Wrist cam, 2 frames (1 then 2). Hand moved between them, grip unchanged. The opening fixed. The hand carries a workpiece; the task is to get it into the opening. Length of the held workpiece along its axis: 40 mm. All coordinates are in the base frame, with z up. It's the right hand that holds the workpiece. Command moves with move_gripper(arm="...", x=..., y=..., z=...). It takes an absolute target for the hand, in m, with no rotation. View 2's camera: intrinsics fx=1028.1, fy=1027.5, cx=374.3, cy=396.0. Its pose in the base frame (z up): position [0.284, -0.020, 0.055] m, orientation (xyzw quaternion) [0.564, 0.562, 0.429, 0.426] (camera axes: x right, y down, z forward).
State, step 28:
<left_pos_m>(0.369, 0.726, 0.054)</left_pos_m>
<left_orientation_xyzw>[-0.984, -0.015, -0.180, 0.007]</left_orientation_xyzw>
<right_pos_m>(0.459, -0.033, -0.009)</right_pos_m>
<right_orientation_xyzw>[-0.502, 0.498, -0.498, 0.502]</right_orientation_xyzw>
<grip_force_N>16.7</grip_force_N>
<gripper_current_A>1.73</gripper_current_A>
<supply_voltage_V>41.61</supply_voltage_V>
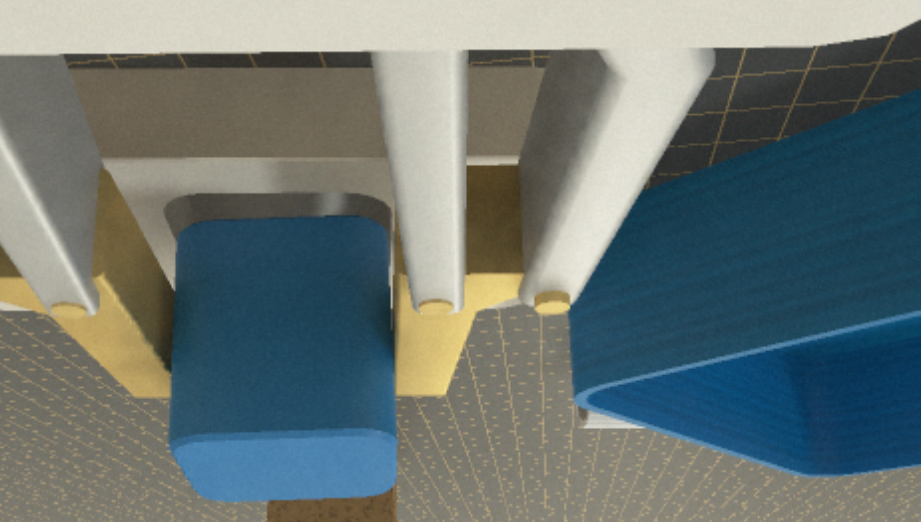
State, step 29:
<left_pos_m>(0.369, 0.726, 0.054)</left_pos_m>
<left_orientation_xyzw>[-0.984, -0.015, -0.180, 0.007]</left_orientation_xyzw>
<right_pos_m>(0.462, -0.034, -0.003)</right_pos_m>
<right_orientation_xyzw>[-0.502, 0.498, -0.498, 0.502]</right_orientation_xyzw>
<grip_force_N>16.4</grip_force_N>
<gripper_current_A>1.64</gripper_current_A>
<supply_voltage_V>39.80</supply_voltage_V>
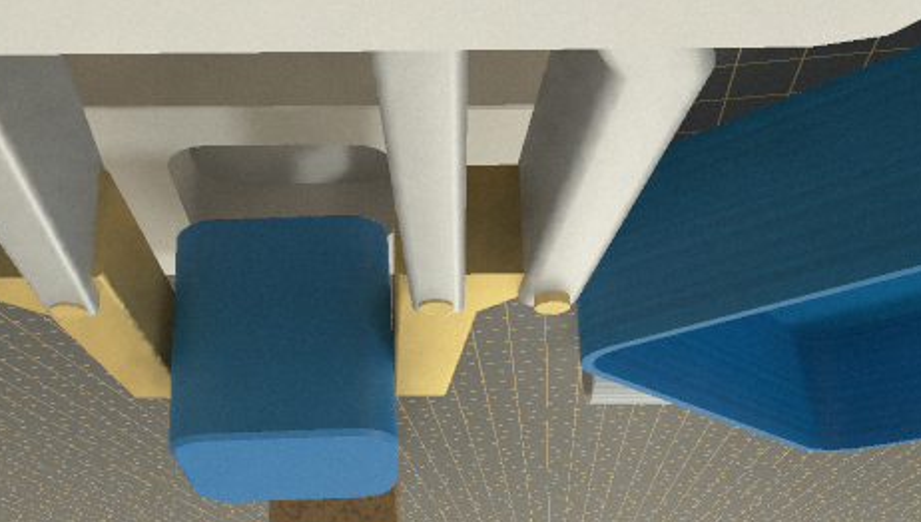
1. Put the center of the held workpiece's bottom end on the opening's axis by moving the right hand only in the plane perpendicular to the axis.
move_gripper(arm="right", x=0.455, y=-0.034, z=-0.003)
